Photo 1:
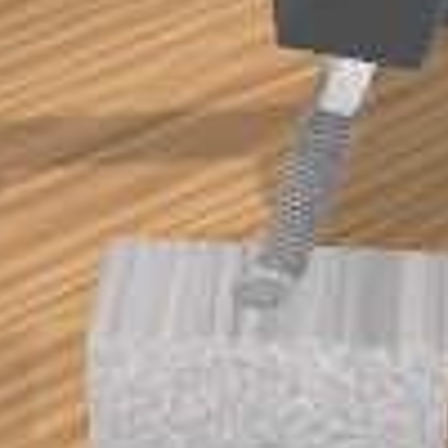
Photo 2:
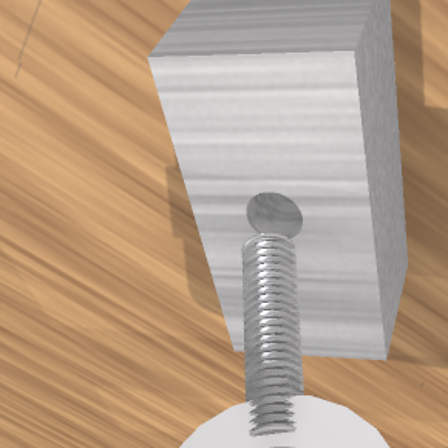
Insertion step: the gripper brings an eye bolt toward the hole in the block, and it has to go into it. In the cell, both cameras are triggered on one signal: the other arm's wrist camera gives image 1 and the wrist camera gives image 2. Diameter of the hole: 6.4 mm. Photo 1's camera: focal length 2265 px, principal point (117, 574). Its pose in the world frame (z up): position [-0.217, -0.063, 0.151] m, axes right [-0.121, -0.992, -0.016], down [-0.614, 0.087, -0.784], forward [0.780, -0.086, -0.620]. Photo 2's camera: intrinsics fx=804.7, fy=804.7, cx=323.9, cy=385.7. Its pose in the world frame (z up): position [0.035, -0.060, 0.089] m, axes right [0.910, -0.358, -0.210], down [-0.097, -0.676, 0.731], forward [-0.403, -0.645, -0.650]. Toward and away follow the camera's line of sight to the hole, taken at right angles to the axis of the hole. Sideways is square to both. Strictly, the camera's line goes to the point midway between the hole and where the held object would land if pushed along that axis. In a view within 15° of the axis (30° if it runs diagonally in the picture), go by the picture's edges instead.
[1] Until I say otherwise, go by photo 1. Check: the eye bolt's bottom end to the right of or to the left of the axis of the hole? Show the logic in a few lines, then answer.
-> Tip at (278, 271), hole at (260, 293)
Gap along the axis ≈ 3.1 mm
Pushed straight in, it lands at (277, 295)
Its miss has a component of 17.1 px right
Scale that way ≈ 9.04 px/mm
Offset = 17.1 / 9.04 = 1.9 mm
Final answer: Right

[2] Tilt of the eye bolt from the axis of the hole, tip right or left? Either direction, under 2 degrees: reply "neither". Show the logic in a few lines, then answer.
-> Tip at (278, 271)
20 mm back along its center line: (337, 98)
If it were straight, that would be at (283, 105)
The difference has a component of 54.1 px right
At about 9.52 px/mm, that's 54.1 / 9.52 = 5.7 mm
Its back end leans asin(5.7 / 20) = 17° that way, so its tip points left
Final answer: Left

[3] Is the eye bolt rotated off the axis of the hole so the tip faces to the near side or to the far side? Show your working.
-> If it were straight, the eye bolt would be seen about 59° from end-on
It's seen about 73° from end-on
Its back end leans 73 - 59 = 14° to the far side, so its tip points to the near side
Final answer: Near side

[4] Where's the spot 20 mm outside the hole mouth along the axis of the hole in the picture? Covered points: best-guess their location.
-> (264, 130)

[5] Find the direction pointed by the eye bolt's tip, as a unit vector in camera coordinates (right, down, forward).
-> [-0.28, 0.86, 0.42]

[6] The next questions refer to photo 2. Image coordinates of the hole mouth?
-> (274, 217)

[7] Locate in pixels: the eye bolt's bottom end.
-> (268, 248)

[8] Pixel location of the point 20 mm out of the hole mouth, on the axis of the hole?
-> (220, 344)

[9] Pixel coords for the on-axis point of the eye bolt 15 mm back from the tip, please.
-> (273, 368)

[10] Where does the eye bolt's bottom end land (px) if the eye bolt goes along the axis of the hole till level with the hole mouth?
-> (275, 231)

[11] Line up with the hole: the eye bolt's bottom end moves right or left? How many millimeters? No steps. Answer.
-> 0.7 mm left

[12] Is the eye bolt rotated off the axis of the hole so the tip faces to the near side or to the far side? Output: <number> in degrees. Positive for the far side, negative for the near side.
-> -8
